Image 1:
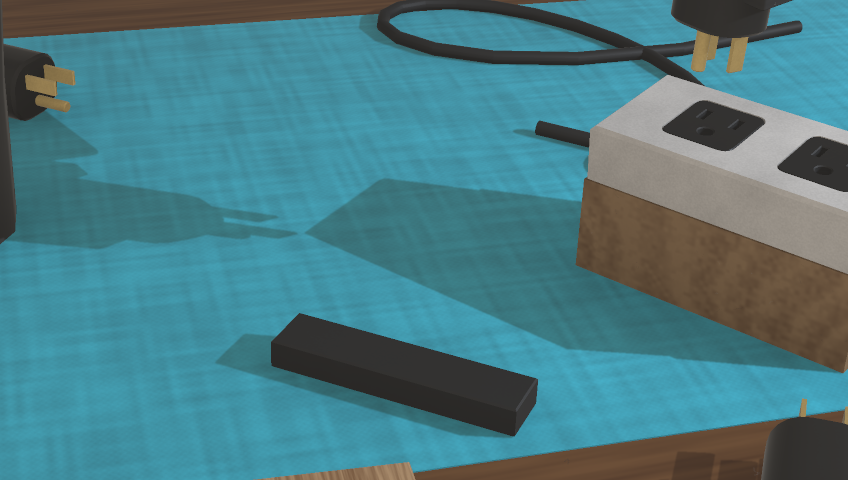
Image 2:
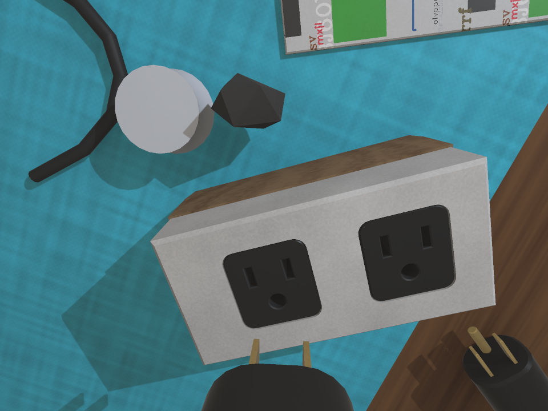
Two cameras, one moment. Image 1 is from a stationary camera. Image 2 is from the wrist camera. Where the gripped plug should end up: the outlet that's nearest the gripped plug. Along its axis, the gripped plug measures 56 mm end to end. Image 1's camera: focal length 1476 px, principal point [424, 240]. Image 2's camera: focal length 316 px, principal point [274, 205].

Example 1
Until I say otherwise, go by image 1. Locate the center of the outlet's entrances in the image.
[713, 124]

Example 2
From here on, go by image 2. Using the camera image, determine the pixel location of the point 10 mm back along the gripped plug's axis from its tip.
[279, 397]

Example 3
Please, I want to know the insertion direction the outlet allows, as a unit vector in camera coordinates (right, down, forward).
[0.02, -0.32, 0.95]

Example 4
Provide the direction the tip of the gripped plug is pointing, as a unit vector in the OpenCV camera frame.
[0.05, -0.17, 0.98]

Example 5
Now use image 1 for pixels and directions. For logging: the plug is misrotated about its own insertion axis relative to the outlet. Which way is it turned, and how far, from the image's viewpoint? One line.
clockwise 15.9 degrees

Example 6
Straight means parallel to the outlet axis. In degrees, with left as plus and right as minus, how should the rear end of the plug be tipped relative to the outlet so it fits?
+4.0°

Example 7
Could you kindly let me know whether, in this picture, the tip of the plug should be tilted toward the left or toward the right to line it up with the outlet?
The tip should be tilted toward the right.

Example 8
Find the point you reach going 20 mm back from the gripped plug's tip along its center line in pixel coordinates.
[719, 11]

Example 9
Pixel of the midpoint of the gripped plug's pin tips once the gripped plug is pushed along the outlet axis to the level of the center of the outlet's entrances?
[702, 134]

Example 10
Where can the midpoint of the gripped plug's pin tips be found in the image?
[709, 67]

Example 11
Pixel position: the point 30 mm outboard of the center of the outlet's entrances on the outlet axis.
[722, 47]

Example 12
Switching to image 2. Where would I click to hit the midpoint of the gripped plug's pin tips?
[280, 367]

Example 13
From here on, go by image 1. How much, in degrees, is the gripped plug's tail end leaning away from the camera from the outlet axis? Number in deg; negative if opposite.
7.9

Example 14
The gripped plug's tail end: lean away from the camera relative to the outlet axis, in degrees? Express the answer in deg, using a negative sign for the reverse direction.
7.9

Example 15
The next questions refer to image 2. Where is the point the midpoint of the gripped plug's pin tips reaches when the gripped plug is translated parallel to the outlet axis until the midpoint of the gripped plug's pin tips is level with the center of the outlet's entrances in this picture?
[280, 307]

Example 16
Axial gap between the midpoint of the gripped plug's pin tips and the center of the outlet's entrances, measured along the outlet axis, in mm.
25.6 mm

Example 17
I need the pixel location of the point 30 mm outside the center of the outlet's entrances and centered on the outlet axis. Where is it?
[271, 356]

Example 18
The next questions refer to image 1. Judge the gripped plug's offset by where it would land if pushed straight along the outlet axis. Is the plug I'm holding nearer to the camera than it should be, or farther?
It's nearer than it should be.

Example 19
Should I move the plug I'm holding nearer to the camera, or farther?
I should move it farther.

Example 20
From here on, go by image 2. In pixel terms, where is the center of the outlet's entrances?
[273, 286]

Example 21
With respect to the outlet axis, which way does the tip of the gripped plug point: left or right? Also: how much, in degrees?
right, 2.3°
